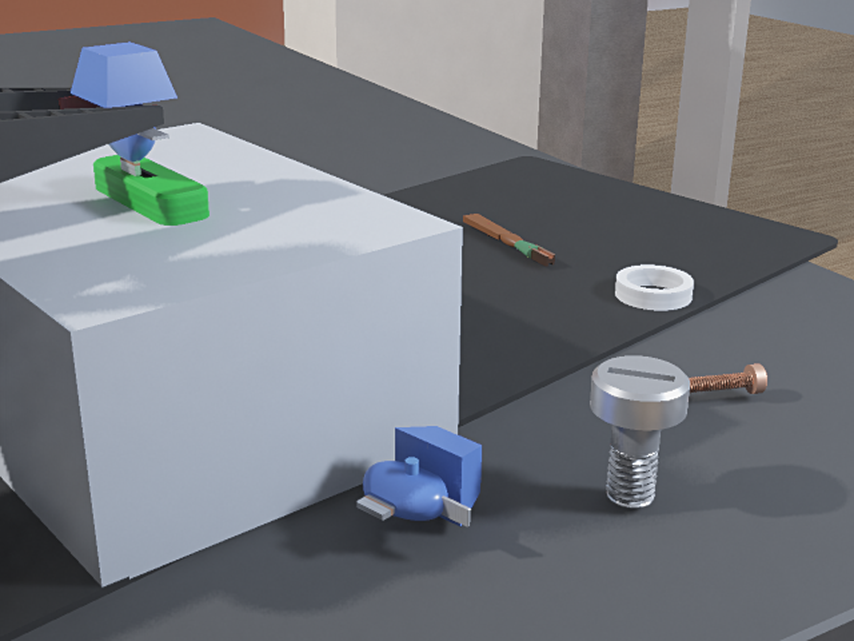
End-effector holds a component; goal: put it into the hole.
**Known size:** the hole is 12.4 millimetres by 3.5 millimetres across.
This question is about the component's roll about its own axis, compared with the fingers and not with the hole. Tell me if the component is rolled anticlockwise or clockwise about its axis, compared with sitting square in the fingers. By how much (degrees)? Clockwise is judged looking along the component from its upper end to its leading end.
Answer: 0°

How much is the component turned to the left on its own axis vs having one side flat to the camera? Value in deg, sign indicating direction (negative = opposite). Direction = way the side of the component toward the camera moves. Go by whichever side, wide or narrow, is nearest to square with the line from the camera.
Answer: -25

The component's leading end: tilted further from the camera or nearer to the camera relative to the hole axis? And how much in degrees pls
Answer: 0°

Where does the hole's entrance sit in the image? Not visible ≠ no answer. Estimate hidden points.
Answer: (142, 172)

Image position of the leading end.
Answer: (130, 172)

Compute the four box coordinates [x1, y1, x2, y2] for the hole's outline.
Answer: [129, 167, 155, 177]

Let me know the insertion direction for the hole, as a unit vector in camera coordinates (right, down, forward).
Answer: [-0.01, 0.92, 0.40]

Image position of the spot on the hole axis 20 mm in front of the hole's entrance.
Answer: (137, 115)

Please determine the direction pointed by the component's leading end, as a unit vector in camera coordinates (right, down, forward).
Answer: [-0.01, 0.92, 0.40]

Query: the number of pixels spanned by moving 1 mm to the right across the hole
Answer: 3.0

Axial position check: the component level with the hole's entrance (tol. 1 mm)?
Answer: yes

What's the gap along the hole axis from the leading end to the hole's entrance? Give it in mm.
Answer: 0.5 mm

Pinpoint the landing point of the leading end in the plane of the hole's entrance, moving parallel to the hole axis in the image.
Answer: (131, 173)

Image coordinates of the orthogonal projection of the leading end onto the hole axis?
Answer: (142, 171)

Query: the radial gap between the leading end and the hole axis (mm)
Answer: 3.9 mm
